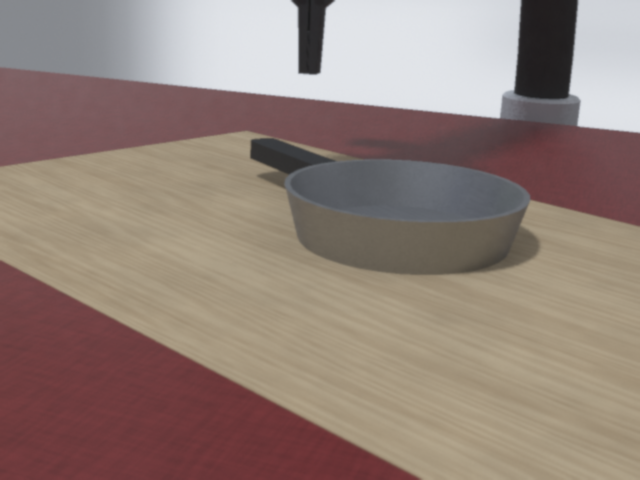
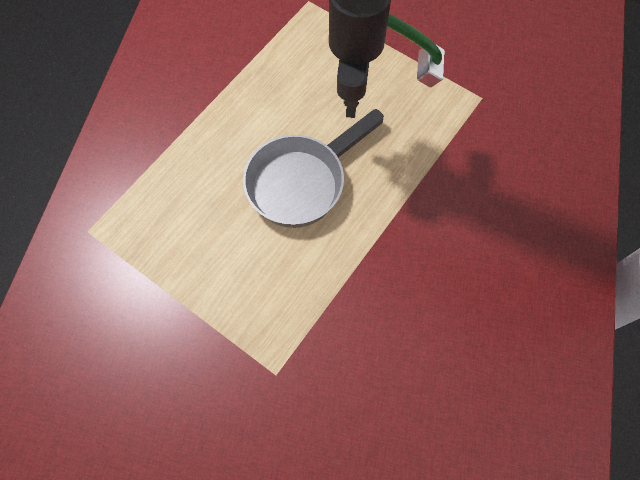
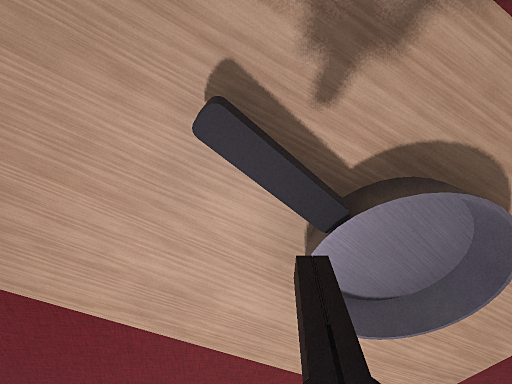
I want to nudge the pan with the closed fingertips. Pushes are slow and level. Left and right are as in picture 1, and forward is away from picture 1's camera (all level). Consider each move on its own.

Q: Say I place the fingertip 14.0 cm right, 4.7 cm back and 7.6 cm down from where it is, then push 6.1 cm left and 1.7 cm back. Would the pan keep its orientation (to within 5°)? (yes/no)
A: no

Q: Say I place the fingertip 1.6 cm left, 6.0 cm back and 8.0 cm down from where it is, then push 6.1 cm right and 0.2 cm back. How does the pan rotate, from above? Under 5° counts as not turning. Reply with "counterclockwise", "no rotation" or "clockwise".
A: clockwise

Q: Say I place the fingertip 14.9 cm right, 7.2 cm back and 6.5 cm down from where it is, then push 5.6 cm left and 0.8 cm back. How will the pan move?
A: It slides along with almost no turn.
